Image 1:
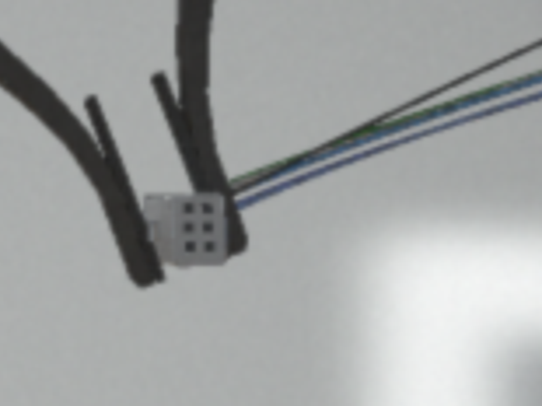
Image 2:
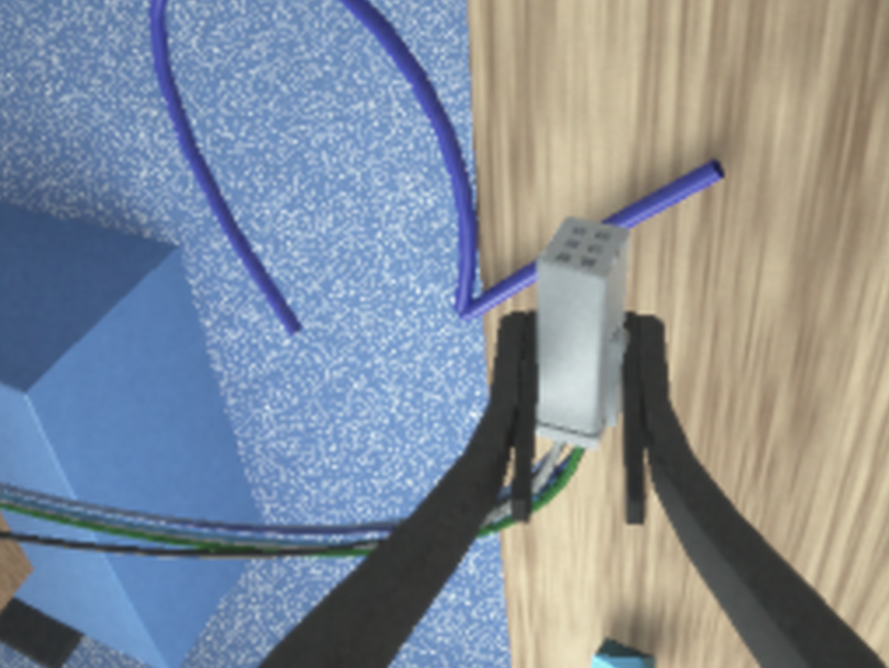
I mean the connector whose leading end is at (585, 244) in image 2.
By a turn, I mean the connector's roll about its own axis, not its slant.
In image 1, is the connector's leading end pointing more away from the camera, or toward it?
toward

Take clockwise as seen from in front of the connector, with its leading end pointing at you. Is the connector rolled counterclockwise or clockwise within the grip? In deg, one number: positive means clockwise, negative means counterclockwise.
17
